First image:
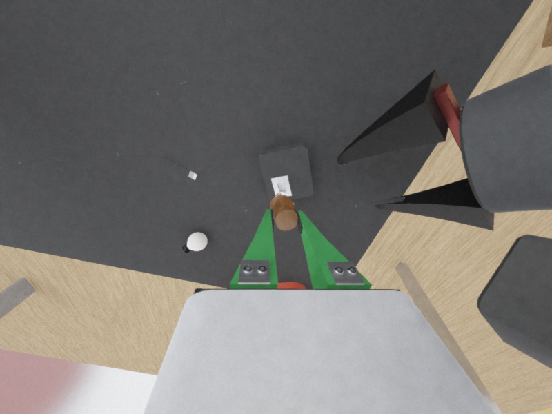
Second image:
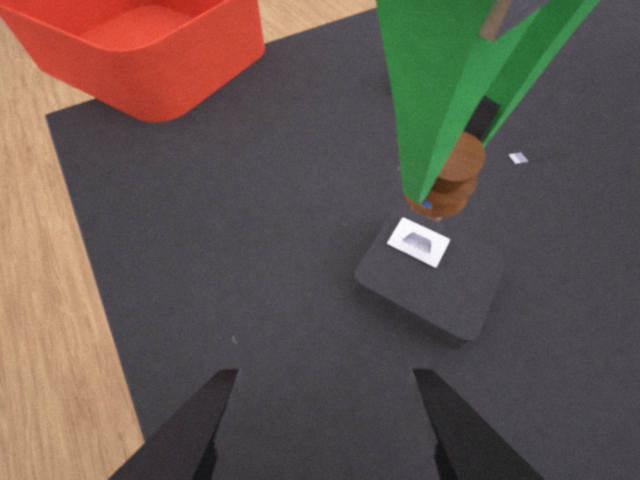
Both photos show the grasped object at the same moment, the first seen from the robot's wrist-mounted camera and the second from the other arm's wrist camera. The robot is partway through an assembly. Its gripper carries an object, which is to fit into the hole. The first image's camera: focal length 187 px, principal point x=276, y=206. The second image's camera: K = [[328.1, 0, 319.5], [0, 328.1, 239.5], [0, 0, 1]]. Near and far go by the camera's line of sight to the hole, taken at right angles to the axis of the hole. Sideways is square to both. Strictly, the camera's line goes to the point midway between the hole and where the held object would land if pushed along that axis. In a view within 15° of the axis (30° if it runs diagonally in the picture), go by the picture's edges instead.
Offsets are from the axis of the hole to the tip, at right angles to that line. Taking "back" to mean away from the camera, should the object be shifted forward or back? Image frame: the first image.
forward

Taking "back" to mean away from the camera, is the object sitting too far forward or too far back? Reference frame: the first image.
too far back

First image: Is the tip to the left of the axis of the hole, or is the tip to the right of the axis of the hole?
left

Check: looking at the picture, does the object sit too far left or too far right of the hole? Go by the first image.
Too far left

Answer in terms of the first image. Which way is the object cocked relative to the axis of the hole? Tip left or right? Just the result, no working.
left

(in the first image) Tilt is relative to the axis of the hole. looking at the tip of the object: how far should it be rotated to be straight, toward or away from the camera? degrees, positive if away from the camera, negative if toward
-5°

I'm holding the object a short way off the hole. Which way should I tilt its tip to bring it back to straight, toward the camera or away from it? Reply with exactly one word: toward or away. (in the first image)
toward

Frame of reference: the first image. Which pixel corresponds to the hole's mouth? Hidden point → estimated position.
x=281, y=187

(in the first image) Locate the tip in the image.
x=278, y=198

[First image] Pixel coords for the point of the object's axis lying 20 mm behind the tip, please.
x=281, y=206

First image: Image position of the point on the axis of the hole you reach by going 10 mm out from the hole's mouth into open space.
x=281, y=190

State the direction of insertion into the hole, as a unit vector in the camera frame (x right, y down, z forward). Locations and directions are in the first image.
[0.08, -0.54, 0.84]

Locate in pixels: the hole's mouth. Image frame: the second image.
x=418, y=241

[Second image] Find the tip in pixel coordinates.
x=427, y=210

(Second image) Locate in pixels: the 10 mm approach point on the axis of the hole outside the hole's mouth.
x=423, y=231

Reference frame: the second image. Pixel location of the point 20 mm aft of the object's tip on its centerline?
x=435, y=190

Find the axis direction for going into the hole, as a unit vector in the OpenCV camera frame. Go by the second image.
[0.01, 0.54, 0.84]

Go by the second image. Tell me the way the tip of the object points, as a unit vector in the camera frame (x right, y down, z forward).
[0.13, 0.35, 0.93]

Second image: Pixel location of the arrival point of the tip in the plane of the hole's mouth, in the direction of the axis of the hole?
x=416, y=235

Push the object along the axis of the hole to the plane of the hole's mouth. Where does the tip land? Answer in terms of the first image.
x=279, y=189

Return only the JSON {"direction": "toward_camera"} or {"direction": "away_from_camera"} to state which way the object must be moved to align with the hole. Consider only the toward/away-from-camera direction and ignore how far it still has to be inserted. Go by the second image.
{"direction": "toward_camera"}

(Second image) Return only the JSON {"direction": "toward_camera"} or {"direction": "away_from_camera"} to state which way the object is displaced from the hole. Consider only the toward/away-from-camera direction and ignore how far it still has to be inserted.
{"direction": "away_from_camera"}

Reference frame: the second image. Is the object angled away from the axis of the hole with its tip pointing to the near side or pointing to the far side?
far side

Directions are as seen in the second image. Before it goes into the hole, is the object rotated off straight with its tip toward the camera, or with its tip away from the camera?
It's rotated with its tip away from the camera.
